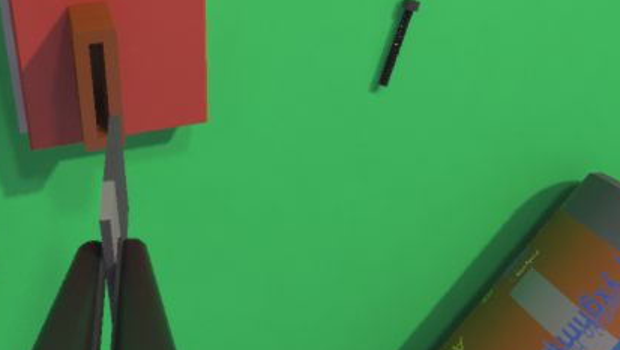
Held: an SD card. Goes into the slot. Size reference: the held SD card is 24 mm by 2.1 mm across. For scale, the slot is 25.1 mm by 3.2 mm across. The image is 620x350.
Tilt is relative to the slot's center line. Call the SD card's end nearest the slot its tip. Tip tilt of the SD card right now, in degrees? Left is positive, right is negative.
-10.9°

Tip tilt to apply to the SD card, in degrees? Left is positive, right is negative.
+10.9°

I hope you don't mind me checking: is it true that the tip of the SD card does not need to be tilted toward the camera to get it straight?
No

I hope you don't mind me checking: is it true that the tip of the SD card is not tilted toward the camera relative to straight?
Yes

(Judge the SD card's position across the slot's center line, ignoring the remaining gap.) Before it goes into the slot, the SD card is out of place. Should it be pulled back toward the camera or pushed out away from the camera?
Pulled back

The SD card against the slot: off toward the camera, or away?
away

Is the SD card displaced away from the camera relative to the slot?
Yes
